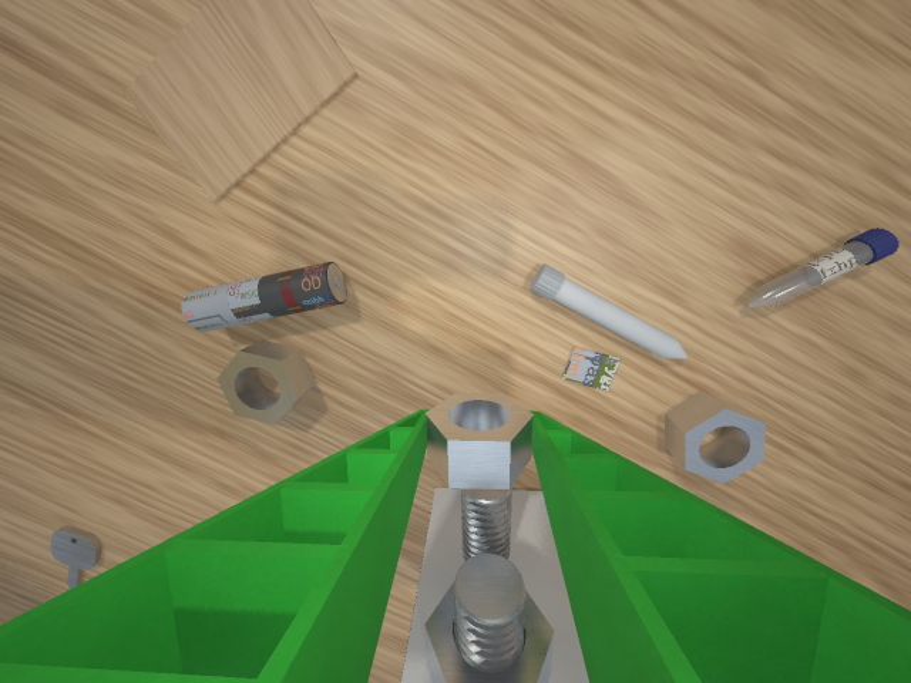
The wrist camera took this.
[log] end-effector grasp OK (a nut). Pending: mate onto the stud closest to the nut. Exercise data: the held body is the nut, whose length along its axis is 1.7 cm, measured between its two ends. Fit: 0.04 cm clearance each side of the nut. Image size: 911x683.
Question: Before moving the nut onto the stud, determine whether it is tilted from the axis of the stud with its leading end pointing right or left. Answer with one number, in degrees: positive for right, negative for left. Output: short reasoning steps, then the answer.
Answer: Leading end at [478, 457]
10 mm back along its center line: [479, 432]
If it were straight, that would be at [479, 432]
The difference has a component of 0.0 px left
At about 2.9 px/mm, that's 0.0 / 2.9 = 0.0 mm
Its tail end leans asin(0.0 / 10) = 0° that way
Answer: 0
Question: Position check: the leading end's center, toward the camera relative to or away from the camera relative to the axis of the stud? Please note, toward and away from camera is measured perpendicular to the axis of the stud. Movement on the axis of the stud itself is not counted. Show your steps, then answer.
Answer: Leading end at [478, 457], stud at [486, 483]
Gap along the axis ≈ 16.4 mm
Pushed straight on, it lands at [478, 496]
Its miss has a component of 13.3 px toward the camera
Scale that way ≈ 1.9 px/mm
Offset = 13.3 / 1.9 = 7.0 mm
Answer: Toward
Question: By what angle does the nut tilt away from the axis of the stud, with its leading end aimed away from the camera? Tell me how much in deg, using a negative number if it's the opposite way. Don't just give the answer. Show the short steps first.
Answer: Leading end at [478, 457]
10 mm back along its center line: [479, 432]
If it were straight, that would be at [479, 432]
The difference has a component of 0.0 px toward the camera
At about 1.59 px/mm, that's 0.0 / 1.59 = 0.0 mm
Its tail end leans asin(0.0 / 10) = 0° that way
Answer: 0
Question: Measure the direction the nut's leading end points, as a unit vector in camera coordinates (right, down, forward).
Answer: [0.01, 0.97, 0.26]
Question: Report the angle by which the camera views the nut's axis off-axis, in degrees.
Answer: 54
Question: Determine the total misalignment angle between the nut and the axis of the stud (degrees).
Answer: 0
